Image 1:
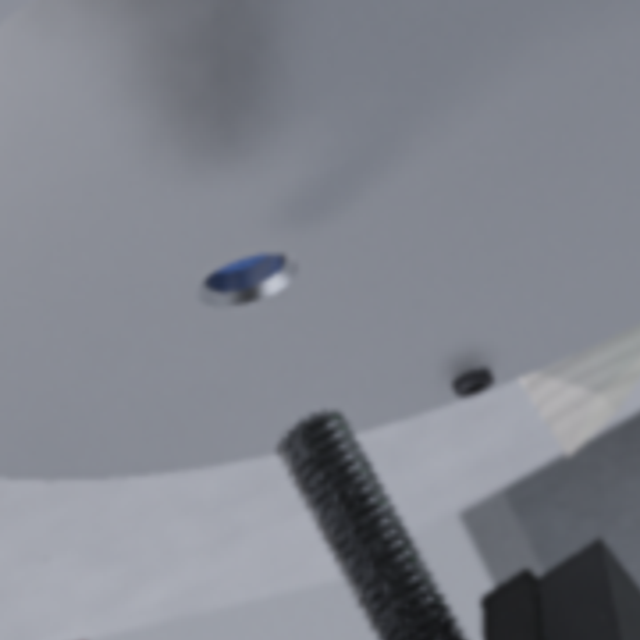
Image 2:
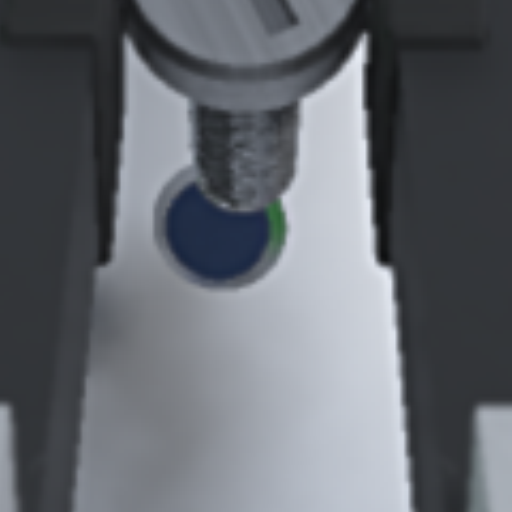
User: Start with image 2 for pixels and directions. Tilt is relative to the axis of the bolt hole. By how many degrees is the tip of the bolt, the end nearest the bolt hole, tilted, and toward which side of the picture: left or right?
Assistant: 10° to the right
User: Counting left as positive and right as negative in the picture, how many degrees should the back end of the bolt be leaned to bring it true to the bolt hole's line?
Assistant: -10°
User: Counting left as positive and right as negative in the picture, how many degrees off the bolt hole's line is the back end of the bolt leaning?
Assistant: 10°
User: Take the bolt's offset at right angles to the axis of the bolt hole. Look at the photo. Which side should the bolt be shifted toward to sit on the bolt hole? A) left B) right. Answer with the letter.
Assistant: B
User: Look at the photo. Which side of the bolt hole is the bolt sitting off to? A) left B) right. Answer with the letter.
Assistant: A
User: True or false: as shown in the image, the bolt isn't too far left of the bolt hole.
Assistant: False
